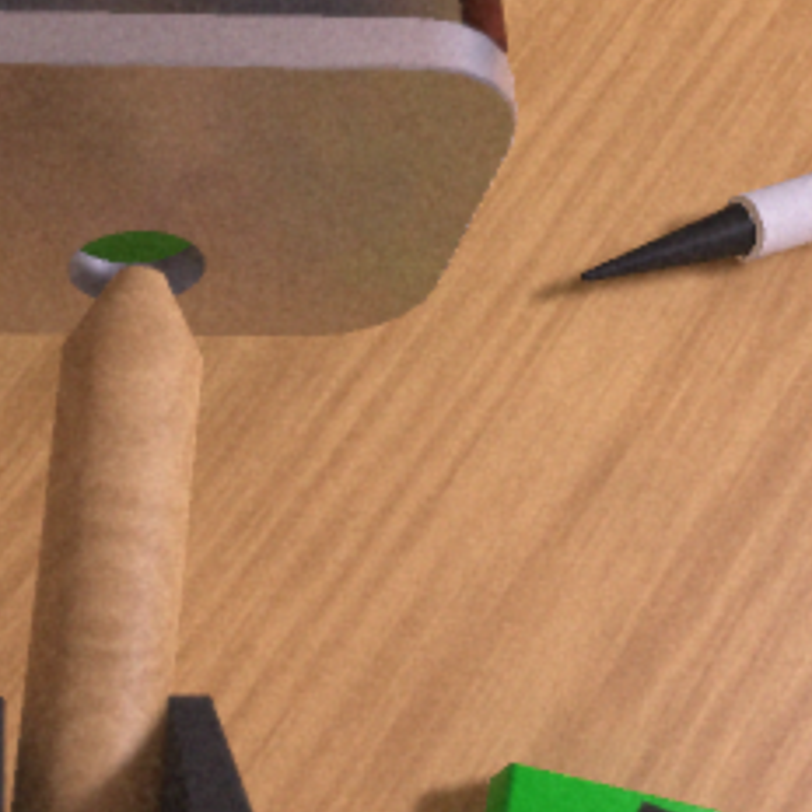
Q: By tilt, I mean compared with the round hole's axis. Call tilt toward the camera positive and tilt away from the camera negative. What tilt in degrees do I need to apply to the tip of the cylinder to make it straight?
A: -6°
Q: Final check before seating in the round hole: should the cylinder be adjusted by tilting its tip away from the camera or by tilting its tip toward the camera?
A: It should be adjusted by tilting its tip 6° away from the camera.
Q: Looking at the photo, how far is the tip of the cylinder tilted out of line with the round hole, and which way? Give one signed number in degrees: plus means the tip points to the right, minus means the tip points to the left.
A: 8°
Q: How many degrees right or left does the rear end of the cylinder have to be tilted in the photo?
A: 8° right.
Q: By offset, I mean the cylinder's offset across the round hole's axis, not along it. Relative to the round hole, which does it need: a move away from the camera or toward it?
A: away
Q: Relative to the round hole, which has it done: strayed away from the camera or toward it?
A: toward
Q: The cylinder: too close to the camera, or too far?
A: Too close
